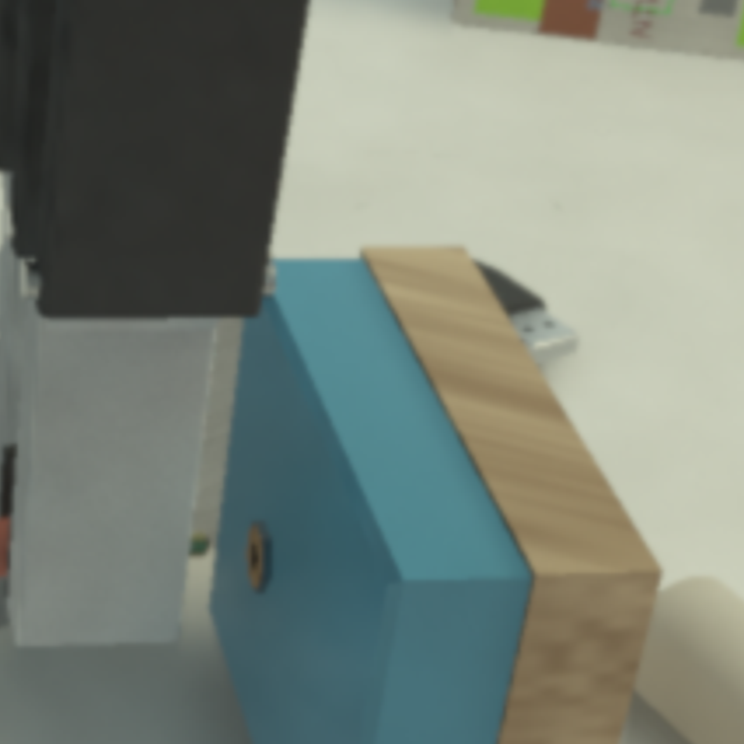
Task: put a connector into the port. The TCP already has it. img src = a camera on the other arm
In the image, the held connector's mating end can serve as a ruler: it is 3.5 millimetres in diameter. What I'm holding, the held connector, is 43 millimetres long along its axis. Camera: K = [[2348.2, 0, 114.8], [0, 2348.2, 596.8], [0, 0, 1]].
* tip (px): (206,544)
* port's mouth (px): (254,556)
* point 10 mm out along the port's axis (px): (185,558)
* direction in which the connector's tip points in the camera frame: [0.95, -0.02, 0.32]
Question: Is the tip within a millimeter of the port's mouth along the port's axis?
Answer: no
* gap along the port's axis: 7.6 mm
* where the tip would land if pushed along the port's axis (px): (259,542)
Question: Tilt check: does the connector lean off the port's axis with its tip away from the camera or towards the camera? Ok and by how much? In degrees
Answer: Hard to tell from this view: probably between 15° towards and 19° away. A closer look or another angle would help.
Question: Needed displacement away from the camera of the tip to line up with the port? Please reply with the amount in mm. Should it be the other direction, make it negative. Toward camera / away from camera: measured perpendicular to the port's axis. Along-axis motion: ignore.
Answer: 2.9
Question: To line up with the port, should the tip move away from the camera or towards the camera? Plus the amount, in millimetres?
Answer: away, 2.9 mm
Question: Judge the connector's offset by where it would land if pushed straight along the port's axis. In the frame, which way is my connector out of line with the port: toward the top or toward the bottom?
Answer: top
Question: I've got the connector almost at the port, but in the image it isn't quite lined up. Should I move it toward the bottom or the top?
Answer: bottom
